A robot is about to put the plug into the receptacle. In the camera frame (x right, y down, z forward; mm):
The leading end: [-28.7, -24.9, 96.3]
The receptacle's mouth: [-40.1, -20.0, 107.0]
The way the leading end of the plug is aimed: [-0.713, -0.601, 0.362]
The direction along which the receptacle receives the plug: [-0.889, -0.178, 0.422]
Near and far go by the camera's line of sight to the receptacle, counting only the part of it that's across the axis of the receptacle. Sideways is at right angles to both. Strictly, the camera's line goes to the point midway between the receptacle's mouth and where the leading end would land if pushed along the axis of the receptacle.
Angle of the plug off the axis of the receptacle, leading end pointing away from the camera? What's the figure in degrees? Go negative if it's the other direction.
5
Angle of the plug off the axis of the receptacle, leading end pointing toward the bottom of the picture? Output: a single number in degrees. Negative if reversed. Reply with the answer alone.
-26
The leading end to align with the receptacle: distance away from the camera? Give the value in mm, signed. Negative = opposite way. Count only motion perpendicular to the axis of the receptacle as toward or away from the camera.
4
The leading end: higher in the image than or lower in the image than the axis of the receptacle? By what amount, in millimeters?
higher, 8 mm
